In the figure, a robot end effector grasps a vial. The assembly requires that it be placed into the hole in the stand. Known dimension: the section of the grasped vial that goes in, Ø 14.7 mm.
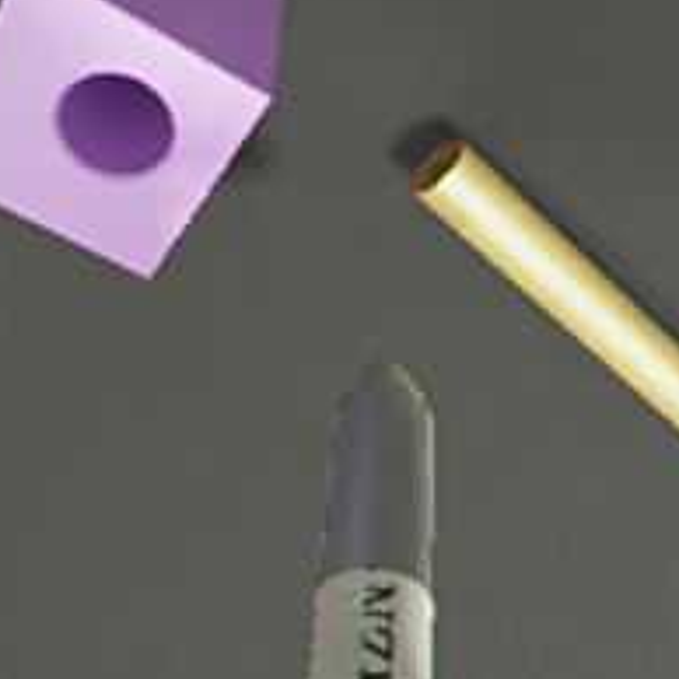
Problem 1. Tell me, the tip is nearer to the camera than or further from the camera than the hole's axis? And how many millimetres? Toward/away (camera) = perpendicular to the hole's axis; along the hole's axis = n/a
36.1 mm further
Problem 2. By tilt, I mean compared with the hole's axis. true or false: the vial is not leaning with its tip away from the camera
true
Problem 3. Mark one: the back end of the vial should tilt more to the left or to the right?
right
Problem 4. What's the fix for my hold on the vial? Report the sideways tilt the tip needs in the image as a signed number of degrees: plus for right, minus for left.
-4°
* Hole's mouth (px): (115, 128)
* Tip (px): (386, 362)
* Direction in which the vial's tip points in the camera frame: [0.06, -0.63, 0.77]
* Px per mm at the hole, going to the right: 7.5
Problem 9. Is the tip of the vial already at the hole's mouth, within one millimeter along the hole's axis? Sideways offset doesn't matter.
Yes
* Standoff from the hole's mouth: 0.3 mm
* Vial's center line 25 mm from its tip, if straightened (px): (392, 477)
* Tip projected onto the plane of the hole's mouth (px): (386, 361)
